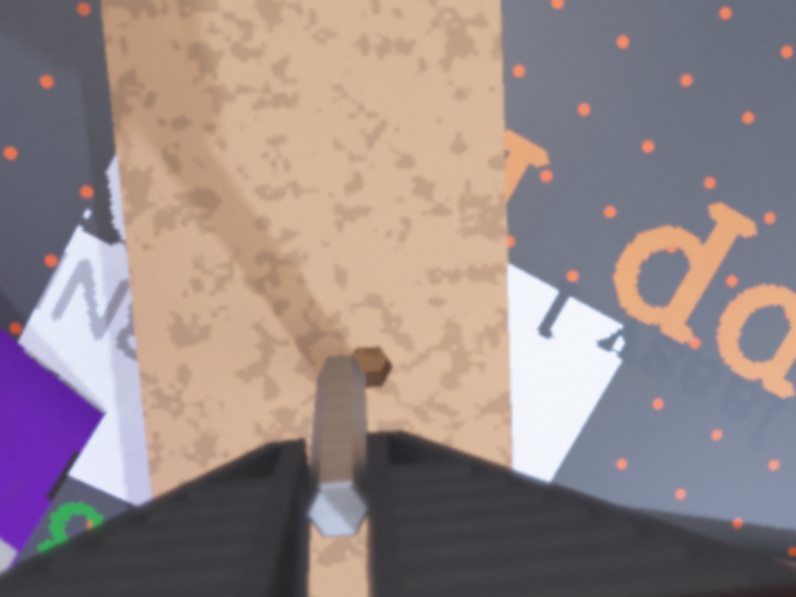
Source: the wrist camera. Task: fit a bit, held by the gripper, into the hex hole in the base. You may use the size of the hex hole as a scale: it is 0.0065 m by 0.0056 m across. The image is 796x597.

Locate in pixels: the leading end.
[341, 374]

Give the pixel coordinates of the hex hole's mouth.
[368, 367]

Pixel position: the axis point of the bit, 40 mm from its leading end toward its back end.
[338, 493]

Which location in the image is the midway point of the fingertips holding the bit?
[338, 467]

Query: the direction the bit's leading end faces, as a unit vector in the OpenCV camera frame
[-0.14, -0.21, 0.97]

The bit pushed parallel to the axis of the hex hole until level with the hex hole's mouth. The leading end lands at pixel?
[341, 371]

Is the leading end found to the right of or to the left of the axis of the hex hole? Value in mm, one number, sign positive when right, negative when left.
-3.6

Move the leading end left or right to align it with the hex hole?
right

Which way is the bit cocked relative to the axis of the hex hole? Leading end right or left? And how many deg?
0°
